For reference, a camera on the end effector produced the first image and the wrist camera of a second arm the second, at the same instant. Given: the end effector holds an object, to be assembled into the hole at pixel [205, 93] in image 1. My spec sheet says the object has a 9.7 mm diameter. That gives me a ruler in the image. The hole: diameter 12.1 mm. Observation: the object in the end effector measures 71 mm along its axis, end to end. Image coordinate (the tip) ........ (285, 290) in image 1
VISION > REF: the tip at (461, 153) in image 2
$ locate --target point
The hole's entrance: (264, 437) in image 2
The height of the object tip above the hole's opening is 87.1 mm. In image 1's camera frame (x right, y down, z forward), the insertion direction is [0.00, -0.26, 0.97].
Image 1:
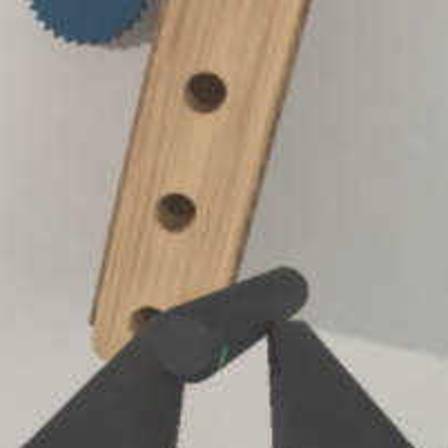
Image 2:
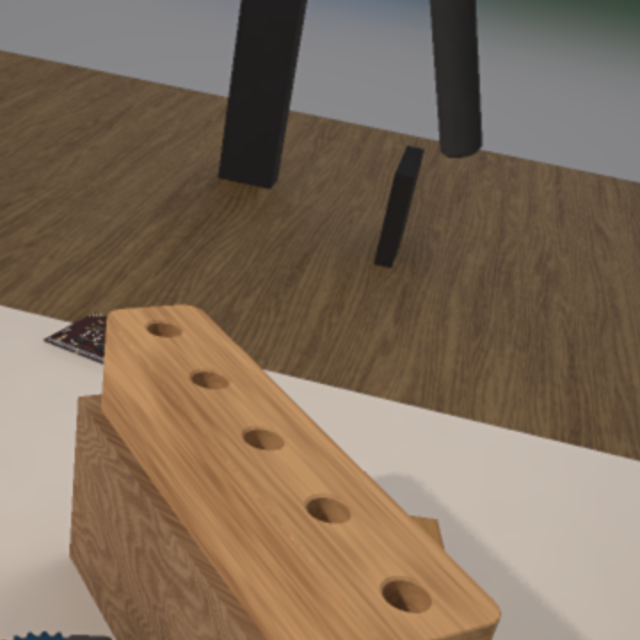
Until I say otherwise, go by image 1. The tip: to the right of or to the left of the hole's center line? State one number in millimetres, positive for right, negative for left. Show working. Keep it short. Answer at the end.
Tip at (285, 290), hole at (205, 93)
Gap along the axis ≈ 87.1 mm
Pushed straight in, it lands at (272, 188)
Its miss has a component of 66.3 px right
Scale that way ≈ 3.51 px/mm
Offset = 66.3 / 3.51 = 18.9 mm
So: 18.9
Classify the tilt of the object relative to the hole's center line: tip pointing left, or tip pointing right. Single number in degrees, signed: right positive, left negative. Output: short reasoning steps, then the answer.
Tip at (285, 290)
50 mm back along its center line: (225, 323)
If it were straight, that would be at (300, 409)
The difference has a component of 75.7 px left
At about 7.05 px/mm, that's 75.7 / 7.05 = 10.7 mm
Its tail end leans asin(10.7 / 50) = 12° that way, so its tip points right
So: 12
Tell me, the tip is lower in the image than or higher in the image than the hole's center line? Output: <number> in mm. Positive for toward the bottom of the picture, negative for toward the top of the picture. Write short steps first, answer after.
Tip at (285, 290), hole at (205, 93)
Gap along the axis ≈ 87.1 mm
Pushed straight in, it lands at (272, 188)
Its miss has a component of 94.7 px toward the bottom of the picture
Scale that way ≈ 3.45 px/mm
Offset = 94.7 / 3.45 = 27.4 mm
So: 27.4
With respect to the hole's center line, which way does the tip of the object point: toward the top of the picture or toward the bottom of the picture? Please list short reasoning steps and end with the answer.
Tip at (285, 290)
50 mm back along its center line: (225, 323)
If it were straight, that would be at (300, 409)
The difference has a component of 77.6 px toward the top of the picture
At about 6.37 px/mm, that's 77.6 / 6.37 = 12.2 mm
Its tail end leans asin(12.2 / 50) = 14° that way, so its tip points toward the bottom of the picture
So: Down
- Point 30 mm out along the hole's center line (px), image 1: (200, 108)
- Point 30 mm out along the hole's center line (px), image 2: (282, 343)
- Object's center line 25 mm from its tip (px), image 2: (454, 37)
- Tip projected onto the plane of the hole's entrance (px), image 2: (377, 466)
